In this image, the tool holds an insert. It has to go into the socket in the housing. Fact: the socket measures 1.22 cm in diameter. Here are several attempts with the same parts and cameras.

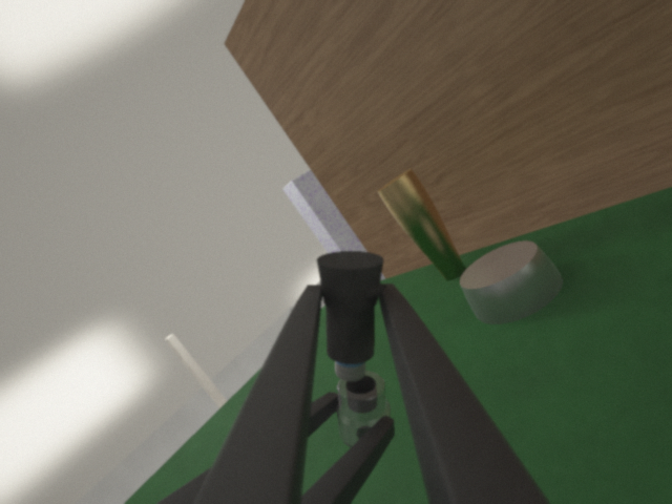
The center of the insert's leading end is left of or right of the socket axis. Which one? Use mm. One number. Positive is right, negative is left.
-4
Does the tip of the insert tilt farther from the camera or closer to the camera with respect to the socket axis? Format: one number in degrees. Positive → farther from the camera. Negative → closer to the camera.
-3
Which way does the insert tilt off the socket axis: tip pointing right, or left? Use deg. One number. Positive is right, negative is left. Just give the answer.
-5
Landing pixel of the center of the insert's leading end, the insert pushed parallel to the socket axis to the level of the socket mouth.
[352, 394]

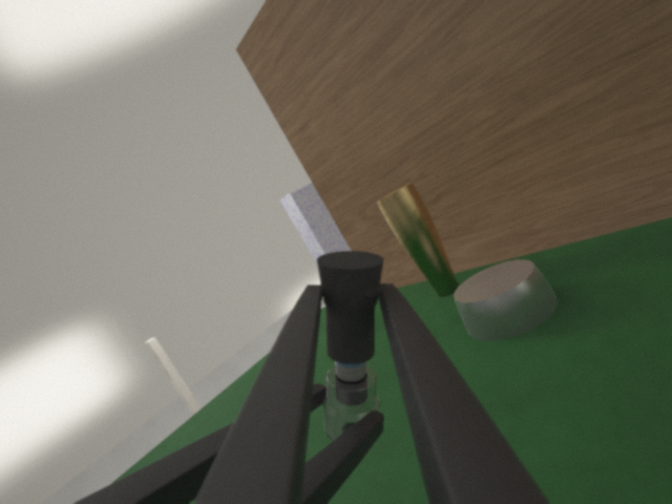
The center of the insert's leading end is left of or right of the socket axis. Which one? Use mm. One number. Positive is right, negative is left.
0
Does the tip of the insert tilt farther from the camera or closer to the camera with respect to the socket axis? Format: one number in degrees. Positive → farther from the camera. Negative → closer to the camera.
0
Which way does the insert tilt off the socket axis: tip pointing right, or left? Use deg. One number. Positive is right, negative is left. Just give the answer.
0
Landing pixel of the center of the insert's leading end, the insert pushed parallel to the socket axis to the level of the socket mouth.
[350, 375]

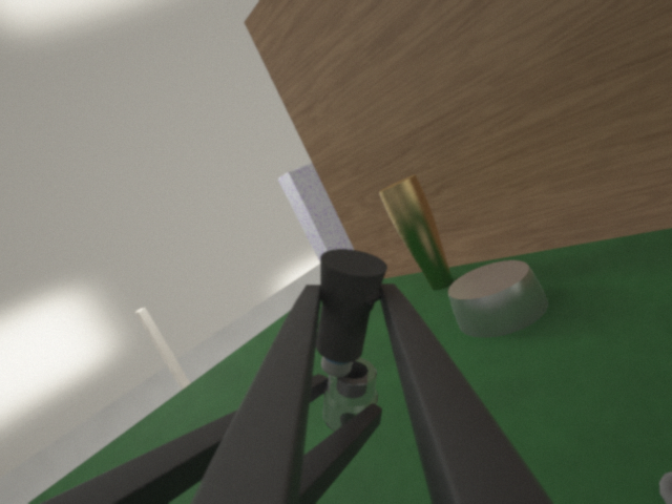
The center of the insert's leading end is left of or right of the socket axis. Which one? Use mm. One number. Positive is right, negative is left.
-7
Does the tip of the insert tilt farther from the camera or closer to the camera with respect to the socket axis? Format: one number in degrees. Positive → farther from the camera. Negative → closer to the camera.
3
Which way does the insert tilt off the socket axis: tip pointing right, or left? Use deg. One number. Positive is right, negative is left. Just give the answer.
-5
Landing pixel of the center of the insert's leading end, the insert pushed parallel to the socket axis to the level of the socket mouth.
[335, 373]

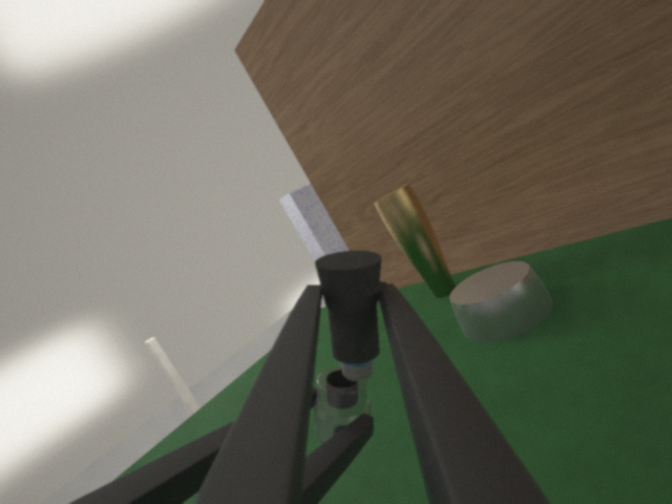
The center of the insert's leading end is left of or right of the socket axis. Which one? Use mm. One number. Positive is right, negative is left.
6
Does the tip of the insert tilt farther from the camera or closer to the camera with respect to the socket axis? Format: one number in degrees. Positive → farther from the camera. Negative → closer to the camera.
0
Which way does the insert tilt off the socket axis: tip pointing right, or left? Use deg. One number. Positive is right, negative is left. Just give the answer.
5
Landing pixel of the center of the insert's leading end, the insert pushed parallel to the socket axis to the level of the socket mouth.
[358, 378]

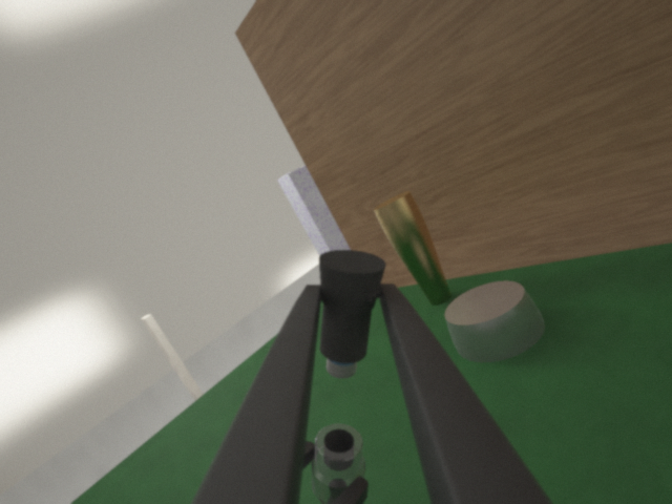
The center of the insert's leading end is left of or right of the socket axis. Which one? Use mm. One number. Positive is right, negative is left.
0
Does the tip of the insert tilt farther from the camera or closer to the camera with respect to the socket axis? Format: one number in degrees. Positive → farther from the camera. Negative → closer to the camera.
0
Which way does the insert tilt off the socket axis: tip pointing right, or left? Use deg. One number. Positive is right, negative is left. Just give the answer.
-4
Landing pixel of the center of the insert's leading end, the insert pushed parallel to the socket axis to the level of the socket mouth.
[339, 432]

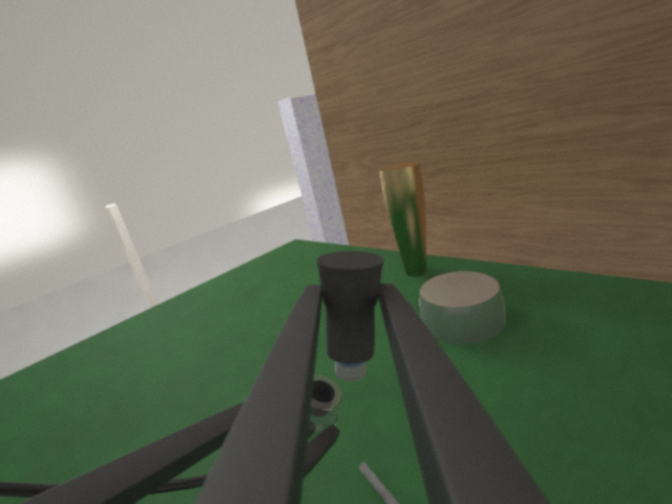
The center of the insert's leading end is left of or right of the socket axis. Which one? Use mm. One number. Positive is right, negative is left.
8
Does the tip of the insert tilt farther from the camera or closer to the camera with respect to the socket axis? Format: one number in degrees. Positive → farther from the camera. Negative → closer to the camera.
-8
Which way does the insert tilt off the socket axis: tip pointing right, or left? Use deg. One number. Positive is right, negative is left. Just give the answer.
20
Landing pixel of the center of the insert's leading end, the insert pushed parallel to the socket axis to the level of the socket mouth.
[331, 418]

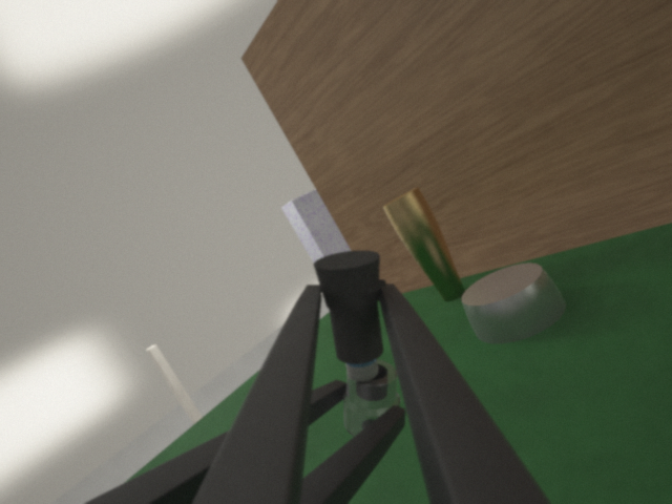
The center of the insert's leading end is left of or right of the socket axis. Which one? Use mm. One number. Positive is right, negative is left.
-3
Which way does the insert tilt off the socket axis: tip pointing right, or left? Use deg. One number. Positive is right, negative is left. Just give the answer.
8
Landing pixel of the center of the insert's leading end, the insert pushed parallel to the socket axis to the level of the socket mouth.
[362, 374]
